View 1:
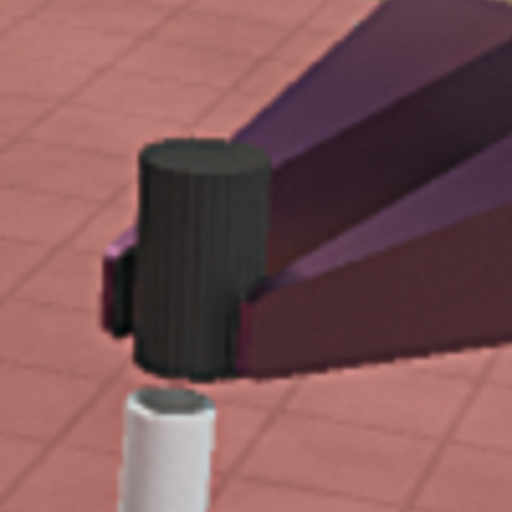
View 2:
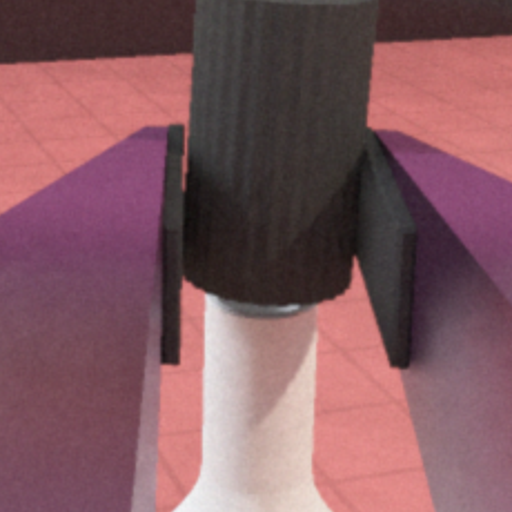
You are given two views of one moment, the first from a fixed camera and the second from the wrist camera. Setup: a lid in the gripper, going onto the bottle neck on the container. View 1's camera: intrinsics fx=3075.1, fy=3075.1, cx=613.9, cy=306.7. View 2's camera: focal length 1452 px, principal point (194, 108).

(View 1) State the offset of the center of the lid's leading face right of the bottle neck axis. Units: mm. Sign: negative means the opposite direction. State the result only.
3

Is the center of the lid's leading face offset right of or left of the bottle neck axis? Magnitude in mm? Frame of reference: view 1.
Right, 3 mm

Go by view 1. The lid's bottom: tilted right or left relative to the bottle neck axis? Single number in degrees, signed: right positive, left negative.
2.1

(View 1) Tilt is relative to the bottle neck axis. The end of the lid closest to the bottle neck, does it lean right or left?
It leans right.

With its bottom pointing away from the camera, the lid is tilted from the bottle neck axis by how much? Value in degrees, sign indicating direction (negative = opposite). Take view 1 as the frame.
-1.5

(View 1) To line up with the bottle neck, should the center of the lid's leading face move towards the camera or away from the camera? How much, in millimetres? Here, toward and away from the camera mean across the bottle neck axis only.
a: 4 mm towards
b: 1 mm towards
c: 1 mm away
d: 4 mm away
a
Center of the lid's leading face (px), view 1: (196, 361)
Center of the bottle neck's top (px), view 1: (171, 401)
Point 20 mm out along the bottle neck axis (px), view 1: (183, 251)
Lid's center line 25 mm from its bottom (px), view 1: (204, 171)
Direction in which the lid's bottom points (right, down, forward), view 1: [-0.08, 0.94, 0.32]
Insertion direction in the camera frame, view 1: [-0.12, 0.93, 0.34]
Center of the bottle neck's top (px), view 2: (261, 295)
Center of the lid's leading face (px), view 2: (265, 274)
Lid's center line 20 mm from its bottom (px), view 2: (281, 65)
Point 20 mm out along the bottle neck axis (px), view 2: (267, 95)
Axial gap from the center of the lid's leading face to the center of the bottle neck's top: 4 mm
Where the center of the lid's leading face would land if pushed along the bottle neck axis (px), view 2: (264, 314)
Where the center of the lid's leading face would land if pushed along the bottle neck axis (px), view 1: (193, 390)
